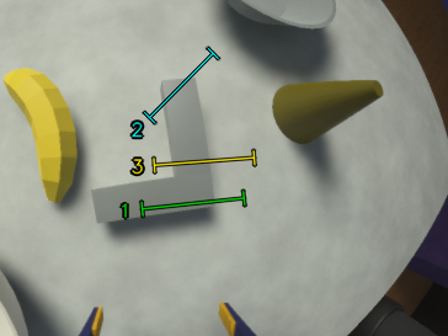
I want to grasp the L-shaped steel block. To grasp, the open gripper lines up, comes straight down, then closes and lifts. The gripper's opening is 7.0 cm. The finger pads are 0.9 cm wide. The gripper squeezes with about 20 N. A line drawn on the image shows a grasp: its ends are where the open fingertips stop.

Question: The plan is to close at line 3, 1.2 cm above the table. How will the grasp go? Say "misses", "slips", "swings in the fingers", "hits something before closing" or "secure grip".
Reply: secure grip
